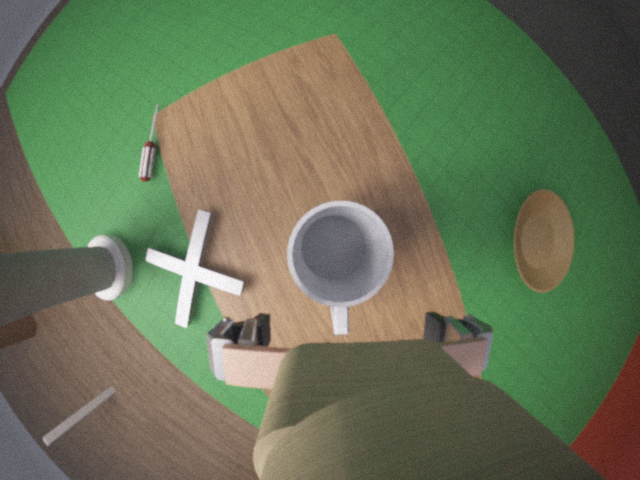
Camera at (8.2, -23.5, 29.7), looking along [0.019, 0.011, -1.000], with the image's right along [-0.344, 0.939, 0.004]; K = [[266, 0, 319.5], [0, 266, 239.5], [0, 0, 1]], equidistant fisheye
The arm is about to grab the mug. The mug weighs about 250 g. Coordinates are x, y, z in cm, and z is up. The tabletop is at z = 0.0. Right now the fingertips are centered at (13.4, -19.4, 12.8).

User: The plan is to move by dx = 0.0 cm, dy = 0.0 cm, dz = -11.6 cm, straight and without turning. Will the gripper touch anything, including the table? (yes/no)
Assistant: yes

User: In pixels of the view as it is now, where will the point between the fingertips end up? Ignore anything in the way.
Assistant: (337, 291)

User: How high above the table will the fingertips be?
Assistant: 1.3 cm
